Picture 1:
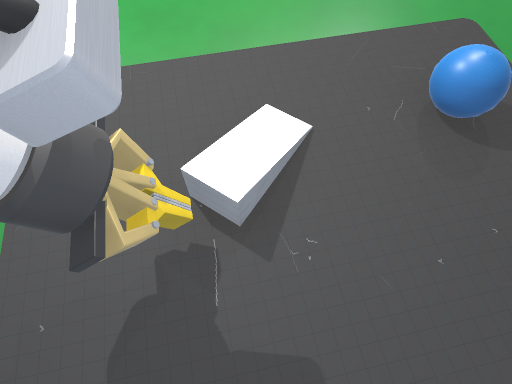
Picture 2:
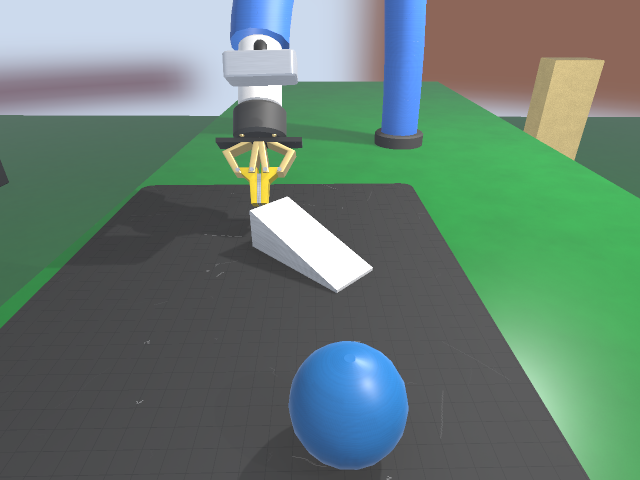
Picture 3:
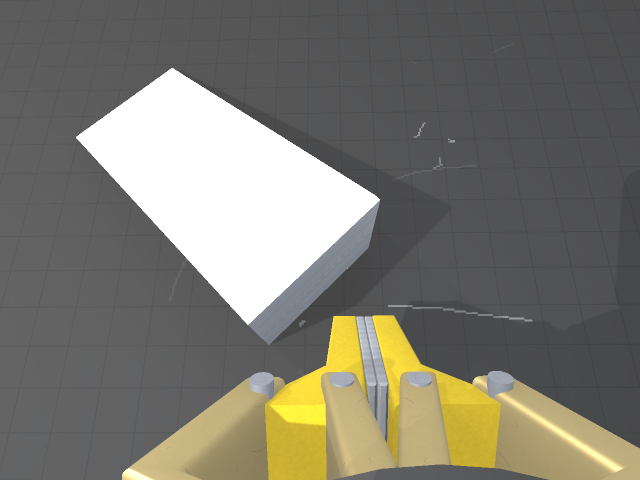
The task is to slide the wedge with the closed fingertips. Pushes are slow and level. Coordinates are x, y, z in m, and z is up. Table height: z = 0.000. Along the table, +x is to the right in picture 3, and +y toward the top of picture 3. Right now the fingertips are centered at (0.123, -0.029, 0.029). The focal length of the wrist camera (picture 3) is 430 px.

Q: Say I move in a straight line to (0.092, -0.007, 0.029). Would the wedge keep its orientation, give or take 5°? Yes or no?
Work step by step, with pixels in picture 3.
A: The push goes from (363, 347) to (254, 272).
In picture 3, it goes mostly left.
The center of mass is at (236, 203). Projected to the push's height, it's at (226, 182).
The push's line passes below the center of mass.
Pushing left, below the center of mass, turns it clockwise.
Answer: No

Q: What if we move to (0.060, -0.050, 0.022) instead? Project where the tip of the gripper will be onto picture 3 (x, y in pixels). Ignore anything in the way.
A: (136, 431)
